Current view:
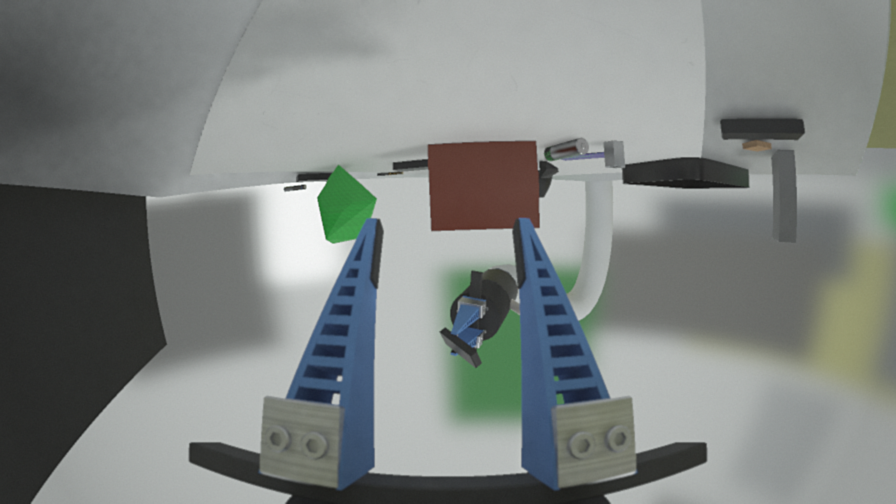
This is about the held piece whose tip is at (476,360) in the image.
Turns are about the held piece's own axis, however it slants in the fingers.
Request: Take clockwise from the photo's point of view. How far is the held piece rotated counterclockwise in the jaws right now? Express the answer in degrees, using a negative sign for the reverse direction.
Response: 26
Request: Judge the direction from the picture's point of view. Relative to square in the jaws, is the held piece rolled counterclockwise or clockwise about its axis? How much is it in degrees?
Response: Counterclockwise, 26°
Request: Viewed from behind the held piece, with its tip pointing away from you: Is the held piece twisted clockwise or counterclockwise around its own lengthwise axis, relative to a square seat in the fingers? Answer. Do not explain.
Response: Clockwise
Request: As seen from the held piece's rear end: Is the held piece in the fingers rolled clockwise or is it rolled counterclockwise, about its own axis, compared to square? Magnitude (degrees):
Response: Clockwise, 26°
